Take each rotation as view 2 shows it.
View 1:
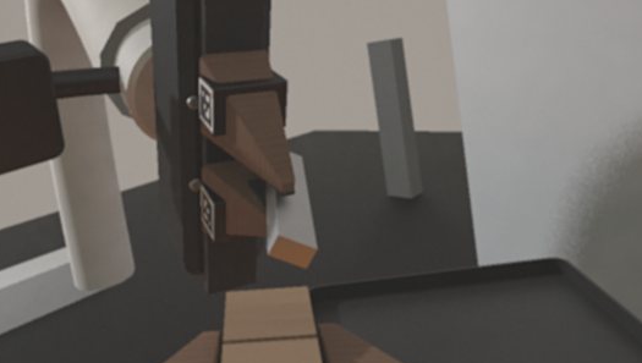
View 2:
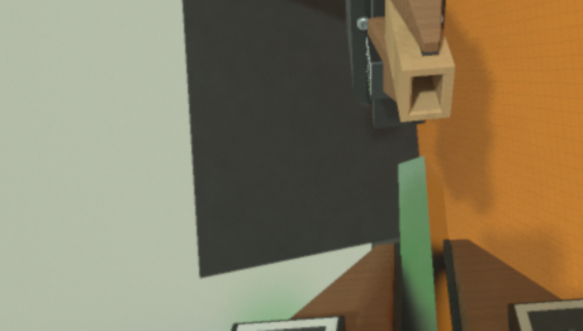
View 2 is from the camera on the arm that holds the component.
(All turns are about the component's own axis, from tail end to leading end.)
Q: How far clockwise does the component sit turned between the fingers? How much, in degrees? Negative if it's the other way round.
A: -22
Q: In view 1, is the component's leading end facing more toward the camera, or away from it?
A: toward
